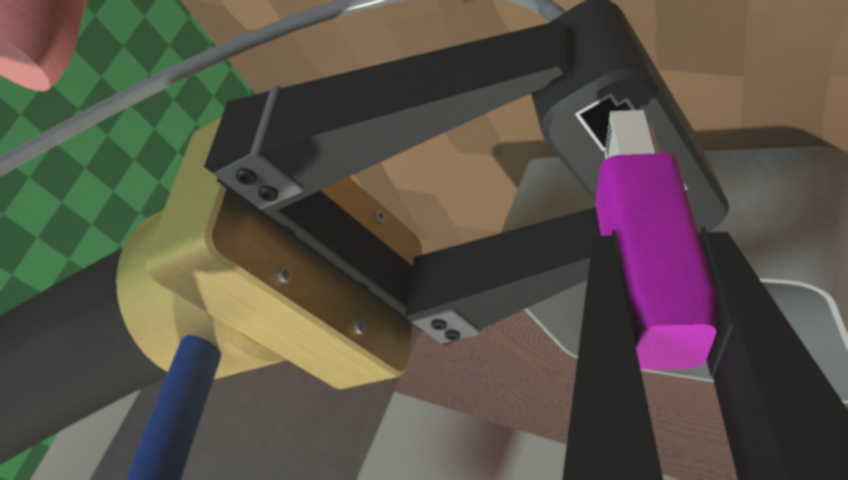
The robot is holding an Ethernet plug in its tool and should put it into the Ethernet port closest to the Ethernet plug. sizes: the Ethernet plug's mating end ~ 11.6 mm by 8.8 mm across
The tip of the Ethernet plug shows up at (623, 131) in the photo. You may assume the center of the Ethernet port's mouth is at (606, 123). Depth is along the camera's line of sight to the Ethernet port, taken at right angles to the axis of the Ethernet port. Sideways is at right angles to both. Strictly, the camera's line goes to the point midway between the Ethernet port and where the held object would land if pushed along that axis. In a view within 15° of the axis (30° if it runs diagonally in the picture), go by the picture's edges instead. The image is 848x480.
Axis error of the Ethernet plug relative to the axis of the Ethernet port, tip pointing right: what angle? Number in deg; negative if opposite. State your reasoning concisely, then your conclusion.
Tip at (623, 131)
50 mm back along its center line: (668, 328)
If it were straight, that would be at (698, 326)
The difference has a component of 28.2 px left
At about 6.31 px/mm, that's 28.2 / 6.31 = 4.5 mm
Its rear end leans asin(4.5 / 50) = 5° that way, so its tip points right
Answer: 5
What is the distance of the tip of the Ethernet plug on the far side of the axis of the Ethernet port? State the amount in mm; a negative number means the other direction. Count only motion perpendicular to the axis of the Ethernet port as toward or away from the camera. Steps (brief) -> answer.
Tip at (623, 131), Ethernet port at (606, 123)
Gap along the axis ≈ 6.7 mm
Pushed straight in, it lands at (615, 111)
Its miss has a component of 7.1 px towards the camera
Scale that way ≈ 3.42 px/mm
Offset = 7.1 / 3.42 = 2.1 mm
Answer: -2.1
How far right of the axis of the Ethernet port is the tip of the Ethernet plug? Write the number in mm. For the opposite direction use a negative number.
2.6
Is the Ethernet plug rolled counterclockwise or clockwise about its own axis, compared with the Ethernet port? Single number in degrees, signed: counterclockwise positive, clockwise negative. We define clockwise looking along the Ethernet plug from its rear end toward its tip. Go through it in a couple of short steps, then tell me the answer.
Across its tip, its midline runs from (602, 132) to (644, 131)
Matched to the Ethernet port, that would run from (604, 141) to (643, 122)
So it's rolled about 32° clockwise
Answer: -32
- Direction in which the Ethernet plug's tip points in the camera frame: [0.03, -0.75, 0.66]
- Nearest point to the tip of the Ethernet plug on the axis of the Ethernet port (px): (614, 143)
